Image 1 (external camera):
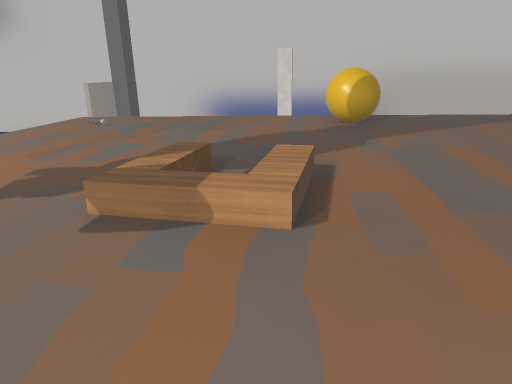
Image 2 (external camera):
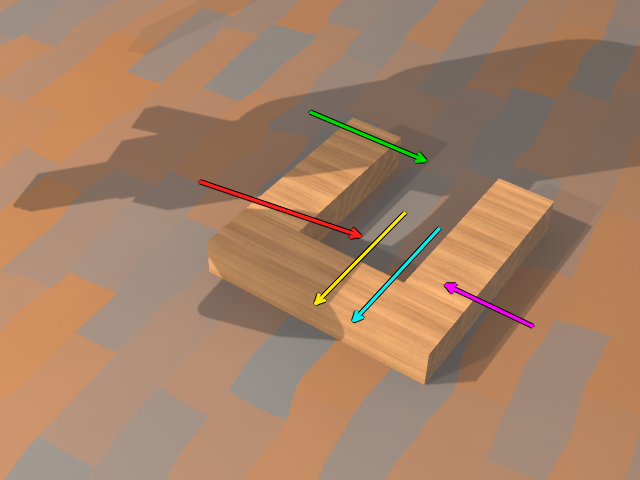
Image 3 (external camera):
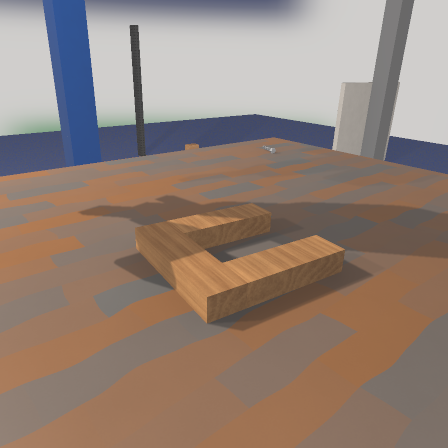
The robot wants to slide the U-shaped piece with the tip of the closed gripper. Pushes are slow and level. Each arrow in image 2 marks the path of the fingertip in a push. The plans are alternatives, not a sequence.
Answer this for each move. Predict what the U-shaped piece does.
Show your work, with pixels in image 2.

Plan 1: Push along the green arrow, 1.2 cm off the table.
Center of mass: (374, 245)
Path: (310, 112) to (424, 160)
Looking along the push, its line passes 5.6 cm left of the center of mass.
Pushing on the left turns it clockwise.
Answer: It slides, and turns clockwise by about 25° (seen from above).

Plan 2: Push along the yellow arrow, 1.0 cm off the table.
Center of mass: (374, 245)
Path: (404, 213) to (316, 303)
The line of the push goes through the center of mass.
That leaves almost no lever to turn it.
Answer: It slides along with almost no turn.

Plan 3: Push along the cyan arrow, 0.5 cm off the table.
Center of mass: (374, 245)
Path: (439, 228) to (353, 320)
Looking along the push, its line passes 1.4 cm left of the center of mass.
Pushing on the left turns it clockwise.
Answer: It slides, and turns clockwise by about 10° (seen from above).
